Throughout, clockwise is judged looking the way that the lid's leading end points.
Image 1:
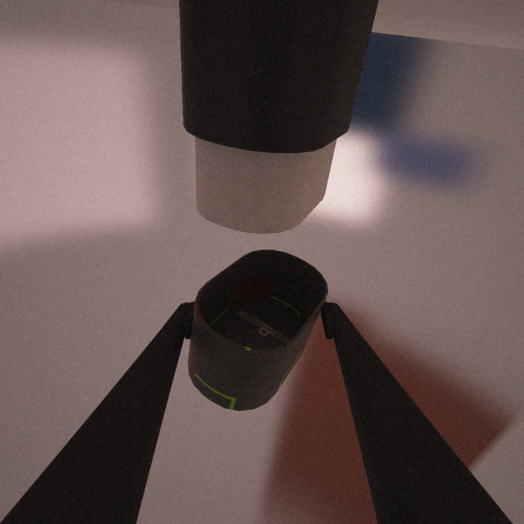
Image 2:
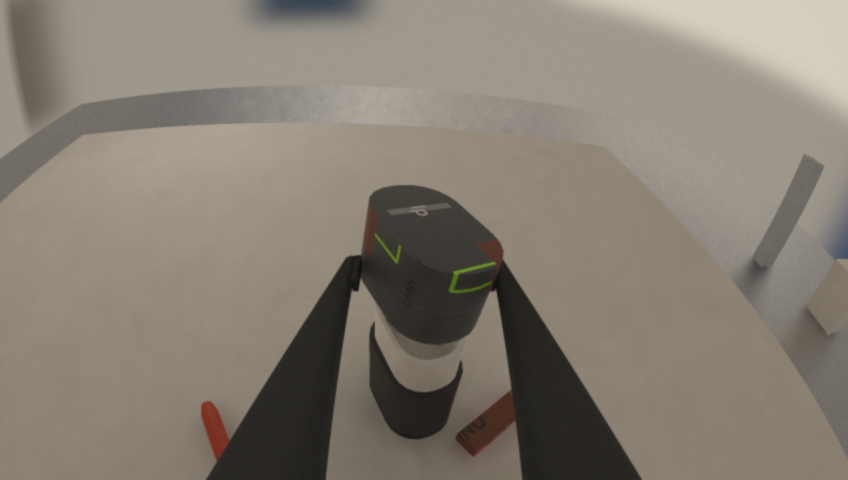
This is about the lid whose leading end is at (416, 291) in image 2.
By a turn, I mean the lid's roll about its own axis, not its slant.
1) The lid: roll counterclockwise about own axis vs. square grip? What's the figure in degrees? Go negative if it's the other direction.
31
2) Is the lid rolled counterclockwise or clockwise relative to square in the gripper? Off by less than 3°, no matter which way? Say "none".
counterclockwise
